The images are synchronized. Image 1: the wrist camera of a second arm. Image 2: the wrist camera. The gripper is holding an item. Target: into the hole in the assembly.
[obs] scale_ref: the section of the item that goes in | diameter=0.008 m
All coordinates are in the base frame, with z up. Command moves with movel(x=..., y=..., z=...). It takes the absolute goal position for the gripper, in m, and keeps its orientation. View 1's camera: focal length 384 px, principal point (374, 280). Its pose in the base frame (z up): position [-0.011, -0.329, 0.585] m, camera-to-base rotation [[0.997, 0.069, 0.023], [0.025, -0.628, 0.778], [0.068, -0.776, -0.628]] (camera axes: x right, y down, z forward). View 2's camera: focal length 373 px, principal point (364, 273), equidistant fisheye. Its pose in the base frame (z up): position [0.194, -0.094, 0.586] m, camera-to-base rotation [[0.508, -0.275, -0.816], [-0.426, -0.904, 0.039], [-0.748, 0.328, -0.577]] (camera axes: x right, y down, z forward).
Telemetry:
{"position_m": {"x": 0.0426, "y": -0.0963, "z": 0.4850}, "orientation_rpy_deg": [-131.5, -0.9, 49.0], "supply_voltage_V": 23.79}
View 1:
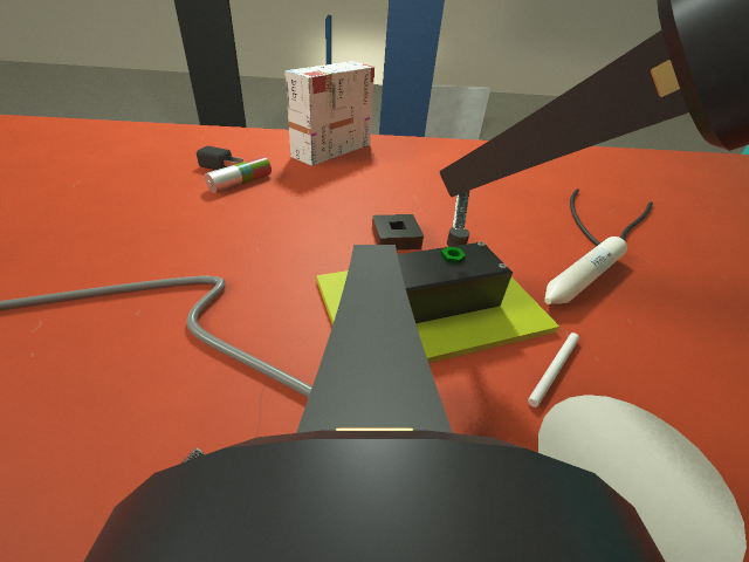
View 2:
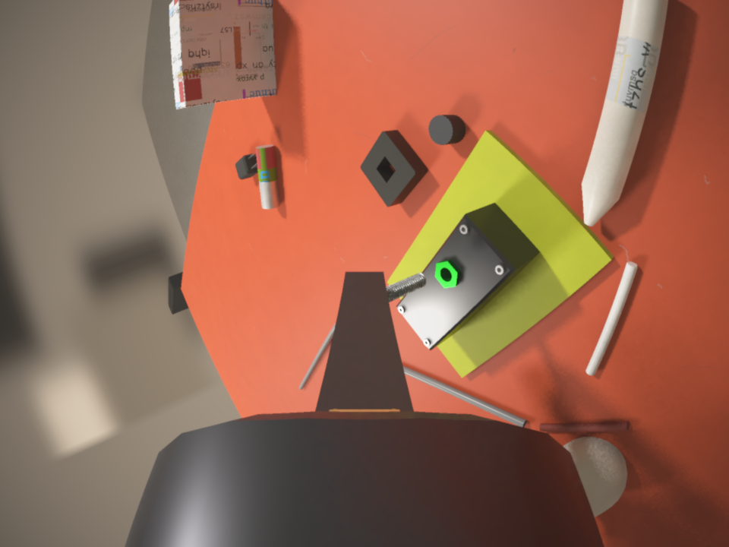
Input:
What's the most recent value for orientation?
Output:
[-131.5, -0.9, 49.0]
